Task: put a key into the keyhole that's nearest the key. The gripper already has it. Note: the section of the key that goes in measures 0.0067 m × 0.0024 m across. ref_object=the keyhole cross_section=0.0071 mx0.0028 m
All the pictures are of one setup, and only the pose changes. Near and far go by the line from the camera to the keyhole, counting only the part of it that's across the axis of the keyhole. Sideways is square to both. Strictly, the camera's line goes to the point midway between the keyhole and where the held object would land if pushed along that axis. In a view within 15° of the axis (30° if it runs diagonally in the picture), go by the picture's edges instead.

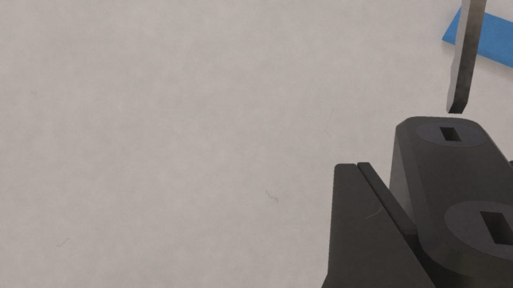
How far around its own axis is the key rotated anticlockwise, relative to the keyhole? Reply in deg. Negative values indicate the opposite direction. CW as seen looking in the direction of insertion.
0

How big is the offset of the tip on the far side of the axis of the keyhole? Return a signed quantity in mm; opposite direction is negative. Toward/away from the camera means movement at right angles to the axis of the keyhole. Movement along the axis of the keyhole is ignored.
0.0
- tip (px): x=453, y=111

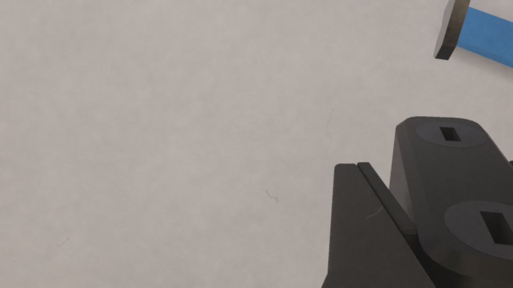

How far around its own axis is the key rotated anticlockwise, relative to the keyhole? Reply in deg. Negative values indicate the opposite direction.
0

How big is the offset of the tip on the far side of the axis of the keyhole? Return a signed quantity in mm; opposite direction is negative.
2.2
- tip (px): x=440, y=58

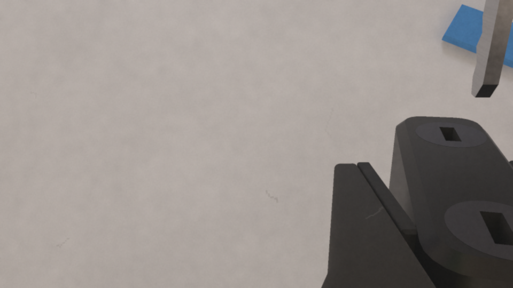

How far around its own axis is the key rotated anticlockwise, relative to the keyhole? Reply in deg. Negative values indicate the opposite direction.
3

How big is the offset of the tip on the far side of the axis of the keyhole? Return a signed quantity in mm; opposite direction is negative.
-3.8
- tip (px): x=480, y=95
